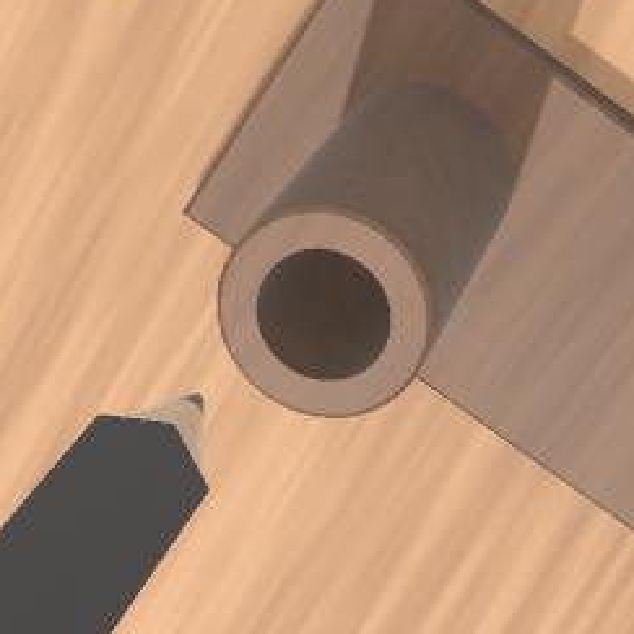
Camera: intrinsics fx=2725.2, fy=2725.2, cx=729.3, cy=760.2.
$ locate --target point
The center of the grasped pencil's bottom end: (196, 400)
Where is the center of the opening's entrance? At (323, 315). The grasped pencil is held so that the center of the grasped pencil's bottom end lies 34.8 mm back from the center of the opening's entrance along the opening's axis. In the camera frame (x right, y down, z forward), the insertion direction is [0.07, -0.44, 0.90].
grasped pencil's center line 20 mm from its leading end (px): (100, 525)
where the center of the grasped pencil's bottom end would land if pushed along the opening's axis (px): (320, 238)
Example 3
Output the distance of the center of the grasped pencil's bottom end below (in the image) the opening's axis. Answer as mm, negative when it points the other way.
-5.5
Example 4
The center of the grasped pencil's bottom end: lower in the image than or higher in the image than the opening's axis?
higher
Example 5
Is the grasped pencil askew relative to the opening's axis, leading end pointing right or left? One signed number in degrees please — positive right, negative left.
0
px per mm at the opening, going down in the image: 14.0
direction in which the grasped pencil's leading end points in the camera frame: [0.07, -0.44, 0.90]
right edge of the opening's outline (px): (391, 316)
